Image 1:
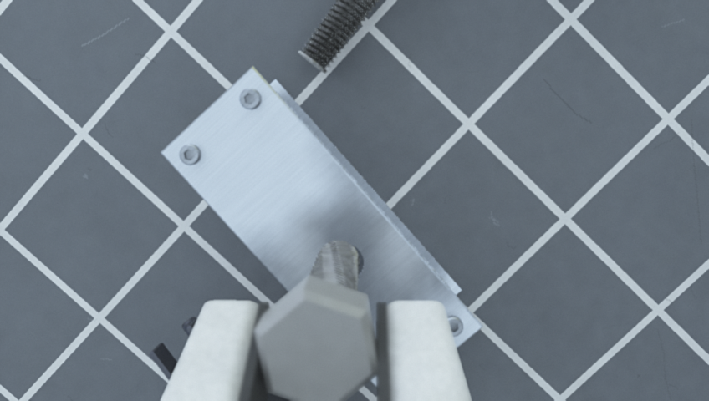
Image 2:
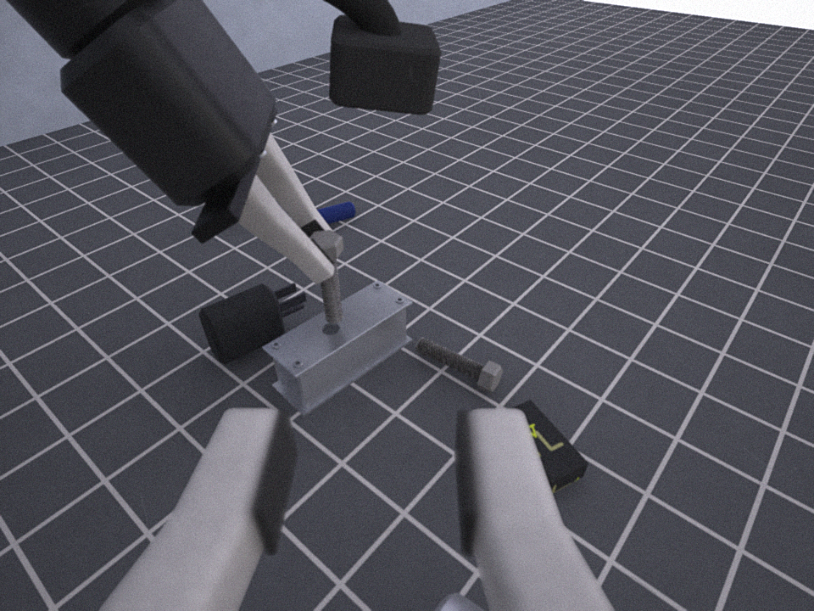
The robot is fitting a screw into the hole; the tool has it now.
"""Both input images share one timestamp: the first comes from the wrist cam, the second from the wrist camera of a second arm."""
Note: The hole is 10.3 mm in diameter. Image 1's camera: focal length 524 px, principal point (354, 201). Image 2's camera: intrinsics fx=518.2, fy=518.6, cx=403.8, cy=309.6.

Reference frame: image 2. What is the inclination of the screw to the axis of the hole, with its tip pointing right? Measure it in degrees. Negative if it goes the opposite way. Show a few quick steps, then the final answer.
Tip at (334, 318)
50 mm back along its center line: (324, 241)
If it were straight, that would be at (324, 241)
The difference has a component of 0.0 px left
At about 2.04 px/mm, that's 0.0 / 2.04 = 0.0 mm
Its tail end leans asin(0.0 / 50) = 0° that way
Answer: 0
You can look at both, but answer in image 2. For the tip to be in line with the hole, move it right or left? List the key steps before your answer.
Tip at (334, 318), hole at (330, 328)
Gap along the axis ≈ 7.3 mm
Pushed straight in, it lands at (335, 327)
Its miss has a component of 4.8 px right
Scale that way ≈ 1.79 px/mm
Offset = 4.8 / 1.79 = 2.7 mm
Answer: left
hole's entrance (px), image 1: (343, 263)
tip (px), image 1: (338, 260)
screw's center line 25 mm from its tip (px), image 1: (330, 292)
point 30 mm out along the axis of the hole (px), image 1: (335, 302)
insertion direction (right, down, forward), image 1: [0.03, -0.13, 0.99]
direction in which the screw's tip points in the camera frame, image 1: [0.03, -0.13, 0.99]
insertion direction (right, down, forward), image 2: [0.01, 0.76, 0.65]
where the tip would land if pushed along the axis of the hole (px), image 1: (340, 253)
